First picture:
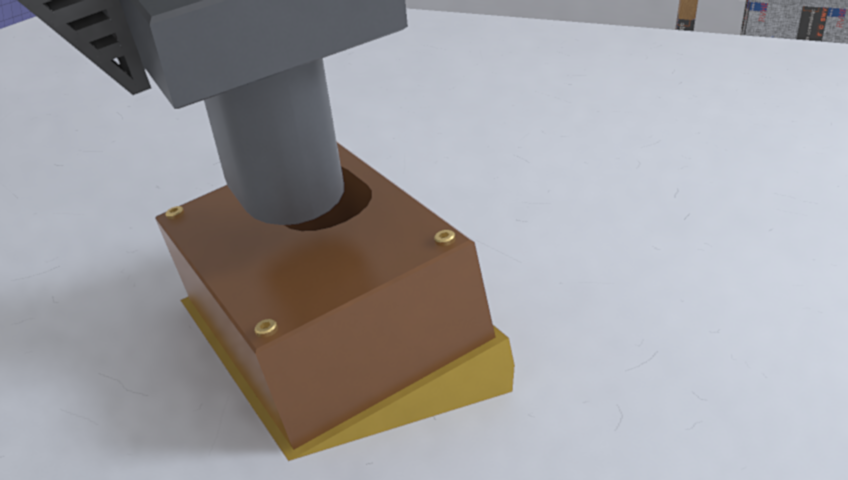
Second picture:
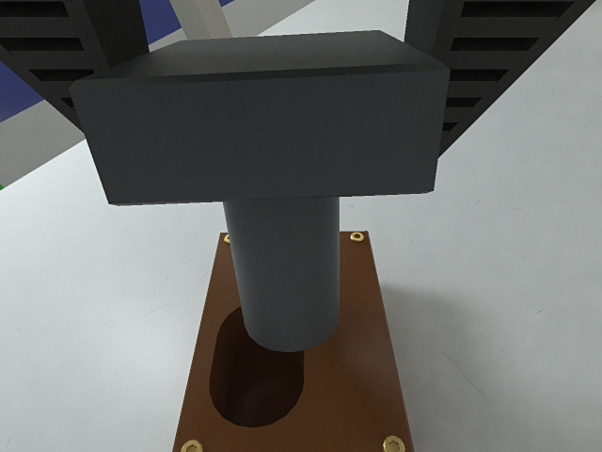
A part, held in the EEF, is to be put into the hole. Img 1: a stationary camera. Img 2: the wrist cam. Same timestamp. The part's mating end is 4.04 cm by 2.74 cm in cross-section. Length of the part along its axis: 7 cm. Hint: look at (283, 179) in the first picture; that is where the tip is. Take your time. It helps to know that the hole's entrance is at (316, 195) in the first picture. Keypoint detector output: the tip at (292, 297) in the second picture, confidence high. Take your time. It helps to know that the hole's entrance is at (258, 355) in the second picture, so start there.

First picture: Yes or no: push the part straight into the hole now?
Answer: No. Tilt the part's tail end 5.2° to the left and 9.5° away from the viewer, pivoting on its tip. Move the part 0.75 cm to the right and 1.29 cm away from the viewer. Then slide it straight in.
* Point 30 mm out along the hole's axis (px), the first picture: (287, 104)
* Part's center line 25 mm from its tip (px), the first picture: (266, 102)
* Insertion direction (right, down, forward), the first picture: [0.21, 0.82, 0.53]
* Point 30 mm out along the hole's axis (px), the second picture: (249, 295)
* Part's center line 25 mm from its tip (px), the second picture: (286, 227)
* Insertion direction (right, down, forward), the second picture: [0.00, 0.76, 0.65]
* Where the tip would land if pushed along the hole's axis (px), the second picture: (293, 324)
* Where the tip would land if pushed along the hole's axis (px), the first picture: (298, 224)
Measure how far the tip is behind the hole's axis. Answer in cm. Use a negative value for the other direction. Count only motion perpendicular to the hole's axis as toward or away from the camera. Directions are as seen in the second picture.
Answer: 0.92
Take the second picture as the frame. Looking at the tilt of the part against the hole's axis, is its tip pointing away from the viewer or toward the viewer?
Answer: Toward
